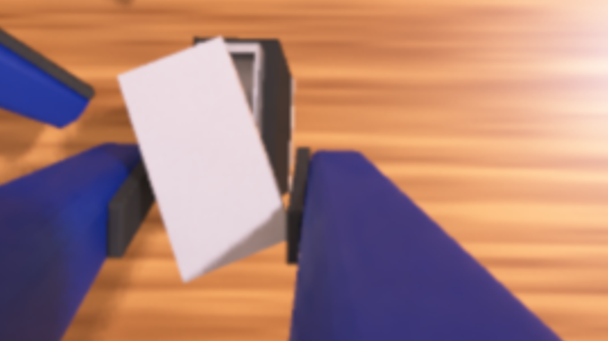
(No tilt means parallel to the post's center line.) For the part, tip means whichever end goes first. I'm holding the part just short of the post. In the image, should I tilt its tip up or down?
Up

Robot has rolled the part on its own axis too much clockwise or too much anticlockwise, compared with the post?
anticlockwise

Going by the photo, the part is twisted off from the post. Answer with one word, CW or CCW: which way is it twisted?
CCW

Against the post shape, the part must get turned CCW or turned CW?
CW

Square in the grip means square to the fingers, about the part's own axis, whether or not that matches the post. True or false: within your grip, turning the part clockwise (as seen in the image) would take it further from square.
False

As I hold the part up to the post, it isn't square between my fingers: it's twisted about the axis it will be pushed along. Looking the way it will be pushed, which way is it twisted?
Counterclockwise

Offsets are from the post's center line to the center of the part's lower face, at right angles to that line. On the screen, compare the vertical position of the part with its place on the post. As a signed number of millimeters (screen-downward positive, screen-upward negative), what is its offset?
+8 mm

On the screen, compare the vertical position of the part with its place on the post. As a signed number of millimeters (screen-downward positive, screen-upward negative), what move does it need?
-8 mm

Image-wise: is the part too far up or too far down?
Too far down

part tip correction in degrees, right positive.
2

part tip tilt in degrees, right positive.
-2
